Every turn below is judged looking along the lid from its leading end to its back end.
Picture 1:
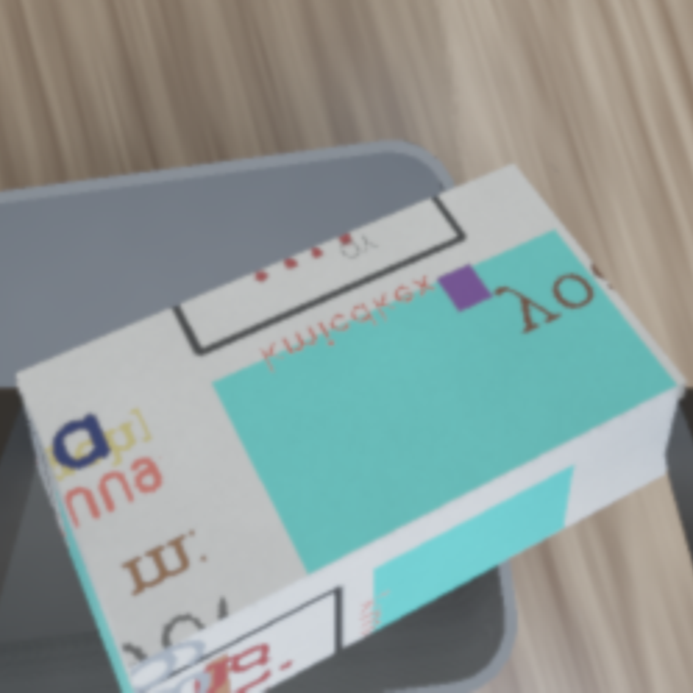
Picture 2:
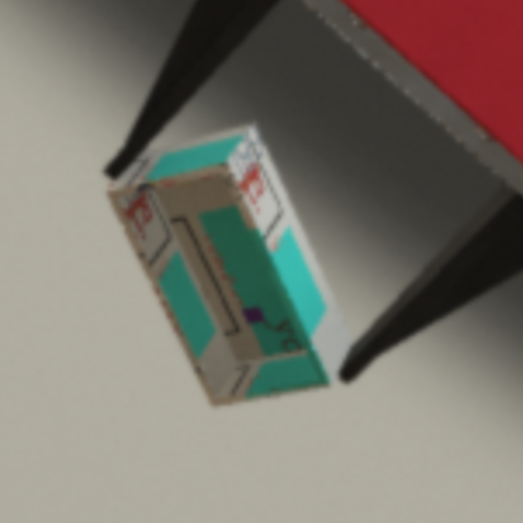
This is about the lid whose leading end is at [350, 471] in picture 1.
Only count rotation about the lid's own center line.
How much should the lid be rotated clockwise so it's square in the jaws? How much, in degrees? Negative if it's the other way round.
-28

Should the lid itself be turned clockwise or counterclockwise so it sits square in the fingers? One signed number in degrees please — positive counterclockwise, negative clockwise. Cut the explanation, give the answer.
28
